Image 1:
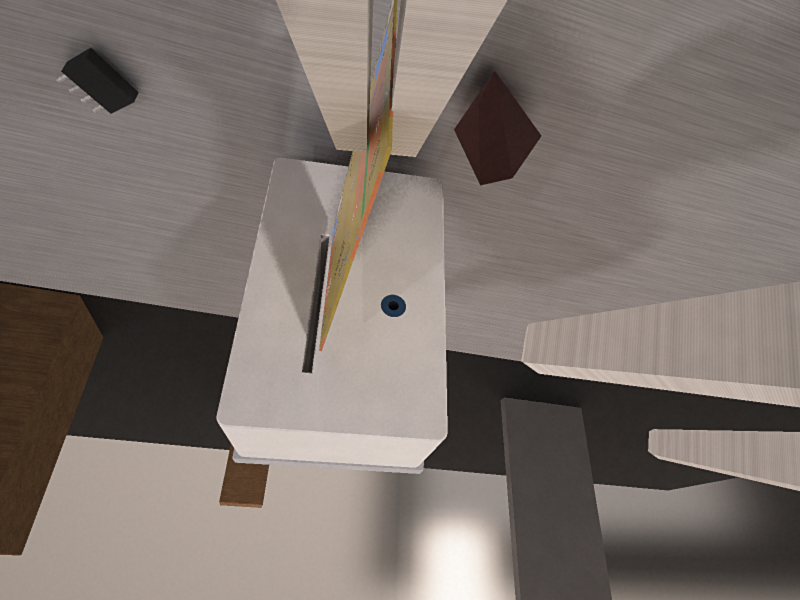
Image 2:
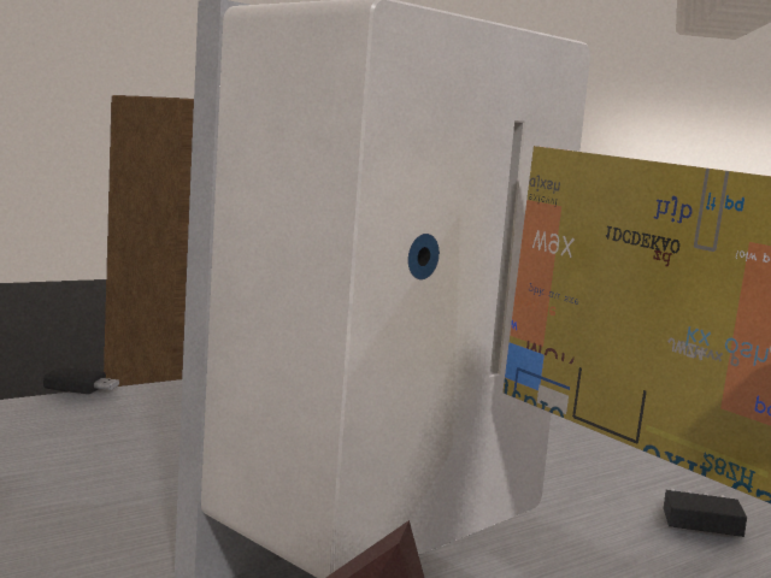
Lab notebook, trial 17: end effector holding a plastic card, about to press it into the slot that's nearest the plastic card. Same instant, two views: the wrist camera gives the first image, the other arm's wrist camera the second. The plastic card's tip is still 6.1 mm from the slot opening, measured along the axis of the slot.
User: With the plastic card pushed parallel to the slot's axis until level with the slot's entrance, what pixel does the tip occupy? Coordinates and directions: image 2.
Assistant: (495, 267)

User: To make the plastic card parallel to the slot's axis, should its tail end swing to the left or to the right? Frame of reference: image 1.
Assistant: Left

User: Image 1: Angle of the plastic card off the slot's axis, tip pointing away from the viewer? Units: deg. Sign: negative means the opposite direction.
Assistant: -1

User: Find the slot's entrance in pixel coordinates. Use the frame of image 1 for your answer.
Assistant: (316, 297)

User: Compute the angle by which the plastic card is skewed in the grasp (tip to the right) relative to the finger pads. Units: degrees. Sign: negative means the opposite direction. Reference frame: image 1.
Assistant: -11

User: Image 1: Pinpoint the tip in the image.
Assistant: (328, 281)

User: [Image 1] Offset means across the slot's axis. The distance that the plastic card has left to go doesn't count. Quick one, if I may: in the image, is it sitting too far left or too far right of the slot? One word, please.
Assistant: right

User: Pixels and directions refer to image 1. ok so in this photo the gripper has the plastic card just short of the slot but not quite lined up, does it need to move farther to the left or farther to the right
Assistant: farther to the left

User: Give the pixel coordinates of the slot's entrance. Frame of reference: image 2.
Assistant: (507, 251)

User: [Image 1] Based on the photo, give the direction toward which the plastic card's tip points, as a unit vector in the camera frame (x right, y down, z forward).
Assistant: [-0.28, 0.50, 0.82]

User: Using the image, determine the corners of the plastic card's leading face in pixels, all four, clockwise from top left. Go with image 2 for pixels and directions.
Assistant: (532, 152), (534, 152), (505, 386), (502, 386)

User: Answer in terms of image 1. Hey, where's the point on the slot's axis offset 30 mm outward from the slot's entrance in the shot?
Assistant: (317, 249)

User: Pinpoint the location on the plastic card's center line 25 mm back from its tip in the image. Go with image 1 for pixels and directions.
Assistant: (340, 238)

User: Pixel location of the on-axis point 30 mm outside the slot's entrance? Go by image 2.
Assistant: (628, 272)

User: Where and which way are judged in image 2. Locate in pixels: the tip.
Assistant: (518, 272)

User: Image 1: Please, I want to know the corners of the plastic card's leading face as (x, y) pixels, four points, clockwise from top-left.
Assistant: (333, 225), (336, 225), (322, 347), (319, 347)

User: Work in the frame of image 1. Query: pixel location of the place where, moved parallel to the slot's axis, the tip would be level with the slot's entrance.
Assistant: (328, 290)

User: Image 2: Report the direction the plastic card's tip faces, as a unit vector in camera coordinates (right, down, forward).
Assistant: [-0.62, -0.21, 0.76]

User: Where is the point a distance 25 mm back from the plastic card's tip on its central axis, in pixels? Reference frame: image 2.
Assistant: (611, 297)

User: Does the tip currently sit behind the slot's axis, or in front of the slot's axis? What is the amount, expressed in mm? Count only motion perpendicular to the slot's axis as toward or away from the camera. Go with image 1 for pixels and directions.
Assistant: 3.2 mm behind

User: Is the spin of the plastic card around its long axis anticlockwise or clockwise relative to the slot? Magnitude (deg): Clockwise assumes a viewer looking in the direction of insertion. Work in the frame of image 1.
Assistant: 0°

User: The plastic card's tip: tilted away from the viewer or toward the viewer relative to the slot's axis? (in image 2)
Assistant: Away

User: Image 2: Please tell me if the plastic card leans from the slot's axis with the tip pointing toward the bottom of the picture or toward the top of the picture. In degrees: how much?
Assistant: 3° up
